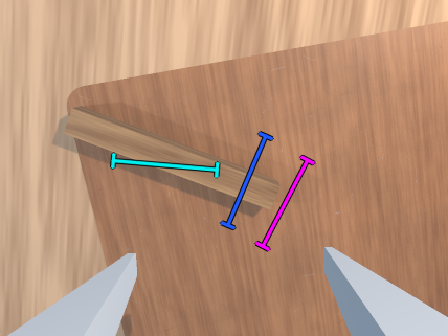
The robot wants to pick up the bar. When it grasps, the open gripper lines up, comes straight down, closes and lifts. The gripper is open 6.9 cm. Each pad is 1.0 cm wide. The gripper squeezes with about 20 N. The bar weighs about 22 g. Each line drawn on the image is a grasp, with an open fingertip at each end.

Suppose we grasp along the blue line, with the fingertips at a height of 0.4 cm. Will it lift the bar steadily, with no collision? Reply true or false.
true
